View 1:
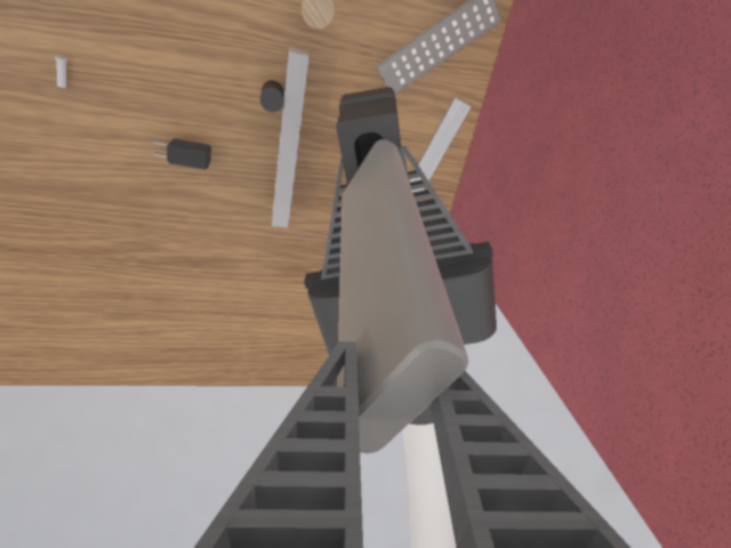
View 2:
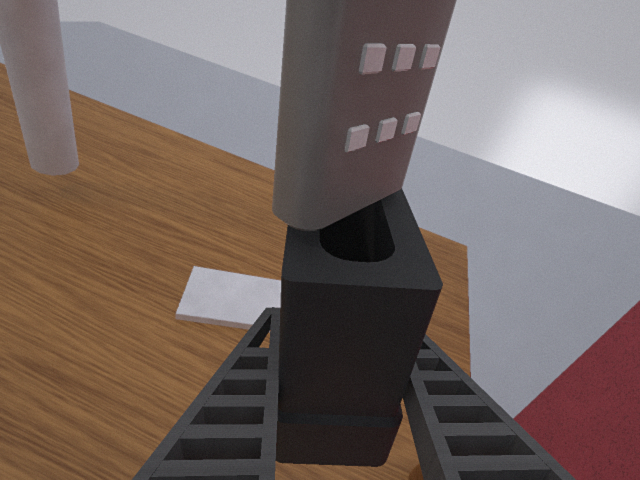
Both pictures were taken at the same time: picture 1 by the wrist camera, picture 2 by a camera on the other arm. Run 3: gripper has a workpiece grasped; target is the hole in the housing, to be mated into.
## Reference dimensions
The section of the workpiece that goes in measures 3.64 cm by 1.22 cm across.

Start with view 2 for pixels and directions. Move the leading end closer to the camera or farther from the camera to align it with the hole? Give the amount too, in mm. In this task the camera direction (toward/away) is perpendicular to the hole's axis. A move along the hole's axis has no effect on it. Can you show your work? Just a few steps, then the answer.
View 2: leading end at [343, 198], hole at [351, 208]
View 1: leading end at [369, 175], hole at [373, 174]
Let g be the gap along the axis, d the offset away from view 2's camera, and s the offset to the right in view 2
s ≈ -2.2 mm
In view 2 it looks 1.9 mm out along the axis: 0.88 g + 0.47 d + 0.01 s = 1.9
In view 1 it looks 0.7 mm out along the axis: 0.34 g - 0.94 d - 0.01 s = 0.7
Solving: g = 2.2 mm, d = 0.1 mm
Answer: 0.1 mm closer
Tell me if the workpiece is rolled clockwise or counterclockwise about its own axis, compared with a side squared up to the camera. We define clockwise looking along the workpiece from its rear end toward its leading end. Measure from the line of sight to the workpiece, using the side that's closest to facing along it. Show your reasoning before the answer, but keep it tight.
Across its leading end, its midline runs from [325, 189] to [361, 208]
Square to the camera, that would run from [320, 194] to [366, 203]
So it's rolled about 34° clockwise
Answer: Clockwise
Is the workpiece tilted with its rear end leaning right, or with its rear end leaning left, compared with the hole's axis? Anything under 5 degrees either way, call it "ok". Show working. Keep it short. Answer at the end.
Leading end at [343, 198]
30 mm back along its center line: [373, 43]
If it were straight, that would be at [364, 42]
The difference has a component of 9.2 px right
At about 5.86 px/mm, that's 9.2 / 5.86 = 1.6 mm
Its rear end leans asin(1.6 / 30) = 3° that way, so its leading end points left
Answer: ok
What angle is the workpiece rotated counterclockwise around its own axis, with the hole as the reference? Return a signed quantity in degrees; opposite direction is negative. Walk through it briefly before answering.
Across its leading end, its midline runs from [325, 189] to [361, 208]
Matched to the hole, that would run from [320, 195] to [366, 201]
So it's rolled about 42° clockwise
Answer: -42
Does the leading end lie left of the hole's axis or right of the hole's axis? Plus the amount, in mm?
2.2 mm left
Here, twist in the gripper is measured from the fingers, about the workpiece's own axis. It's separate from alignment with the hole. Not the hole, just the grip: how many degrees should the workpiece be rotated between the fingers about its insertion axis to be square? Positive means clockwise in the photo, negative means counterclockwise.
-28°
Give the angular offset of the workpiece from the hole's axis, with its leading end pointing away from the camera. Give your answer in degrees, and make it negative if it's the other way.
0
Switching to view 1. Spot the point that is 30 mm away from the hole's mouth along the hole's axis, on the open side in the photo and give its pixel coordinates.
[374, 199]
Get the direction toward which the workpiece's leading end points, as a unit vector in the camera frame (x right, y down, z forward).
[-0.03, -0.56, 0.83]
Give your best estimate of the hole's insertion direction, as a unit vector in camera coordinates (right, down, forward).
[0.02, -0.56, 0.83]
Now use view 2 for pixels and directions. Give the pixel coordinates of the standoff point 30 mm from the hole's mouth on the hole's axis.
[374, 57]
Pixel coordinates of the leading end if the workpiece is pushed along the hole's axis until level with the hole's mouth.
[342, 207]
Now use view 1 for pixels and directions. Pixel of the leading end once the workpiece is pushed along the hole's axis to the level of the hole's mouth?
[369, 173]
